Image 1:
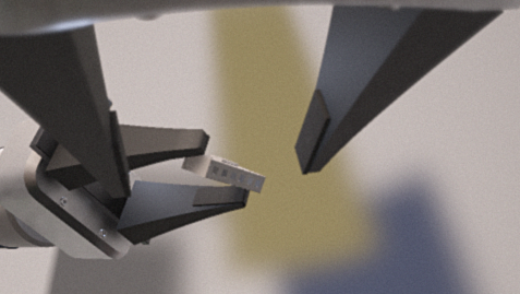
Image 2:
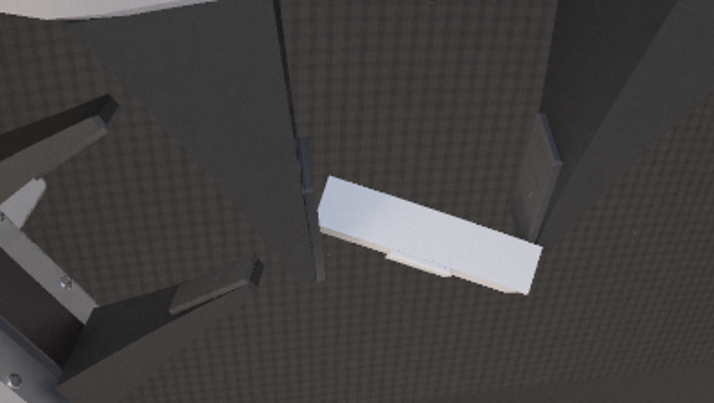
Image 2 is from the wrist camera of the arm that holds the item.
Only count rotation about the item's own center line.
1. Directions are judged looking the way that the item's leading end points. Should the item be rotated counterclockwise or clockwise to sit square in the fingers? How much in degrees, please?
counterclockwise, 25°
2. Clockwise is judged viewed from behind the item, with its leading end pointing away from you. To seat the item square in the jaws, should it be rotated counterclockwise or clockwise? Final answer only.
counterclockwise
